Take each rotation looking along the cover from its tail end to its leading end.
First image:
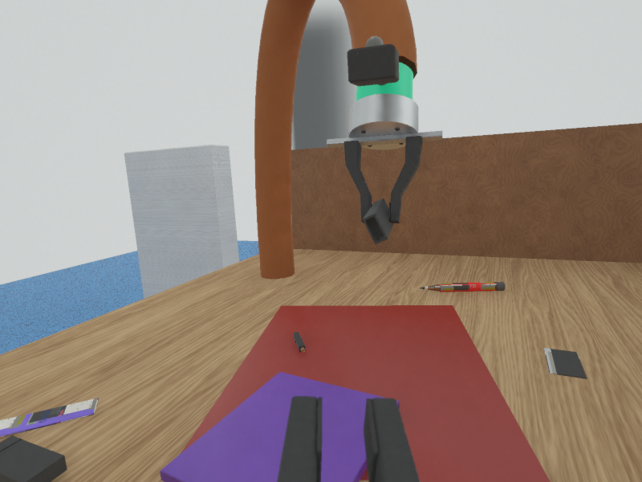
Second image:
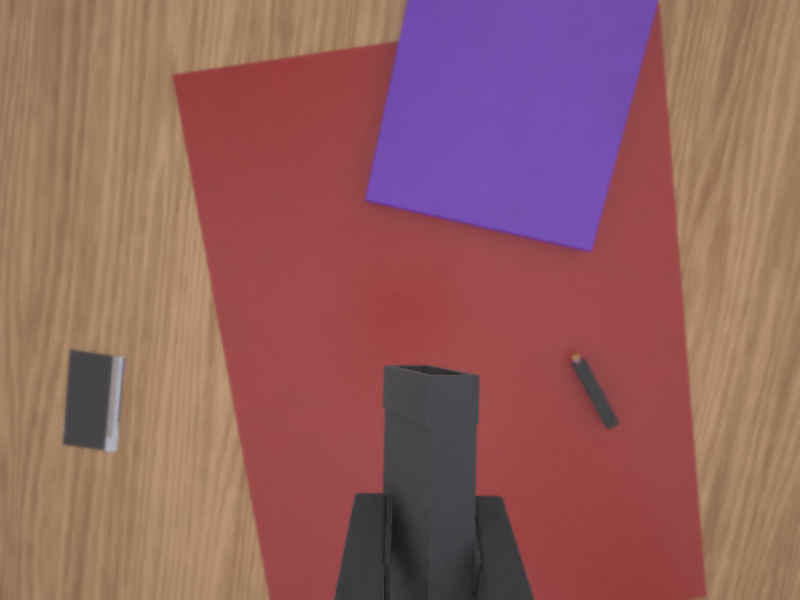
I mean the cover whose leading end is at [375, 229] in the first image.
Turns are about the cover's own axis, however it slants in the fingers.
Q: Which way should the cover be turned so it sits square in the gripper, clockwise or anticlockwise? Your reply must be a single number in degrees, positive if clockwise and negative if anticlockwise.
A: -24
